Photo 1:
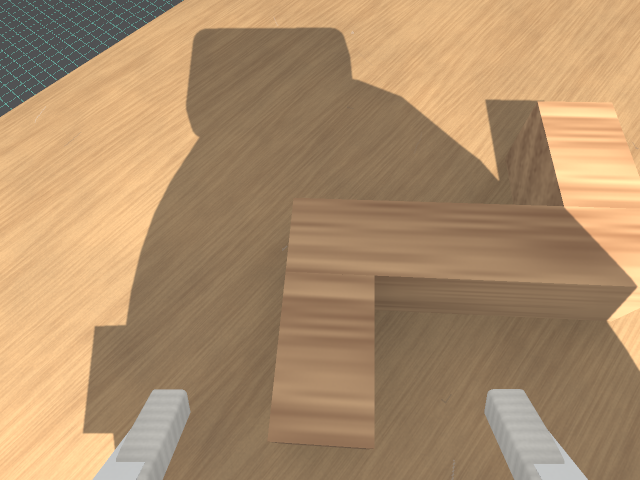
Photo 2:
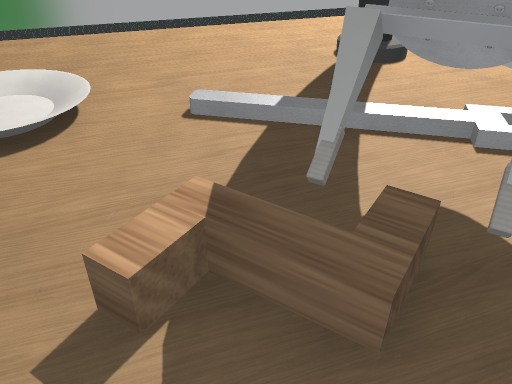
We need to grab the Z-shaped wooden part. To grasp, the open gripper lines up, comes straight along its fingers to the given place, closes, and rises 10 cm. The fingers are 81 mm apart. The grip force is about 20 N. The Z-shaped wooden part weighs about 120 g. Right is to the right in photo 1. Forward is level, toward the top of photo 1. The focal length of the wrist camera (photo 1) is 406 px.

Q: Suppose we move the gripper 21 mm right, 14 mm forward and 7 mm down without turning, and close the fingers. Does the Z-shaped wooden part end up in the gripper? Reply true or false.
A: true

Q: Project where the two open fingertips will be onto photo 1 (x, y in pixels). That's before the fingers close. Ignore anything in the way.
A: [270, 353] and [539, 352]

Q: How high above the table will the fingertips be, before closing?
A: 25 mm
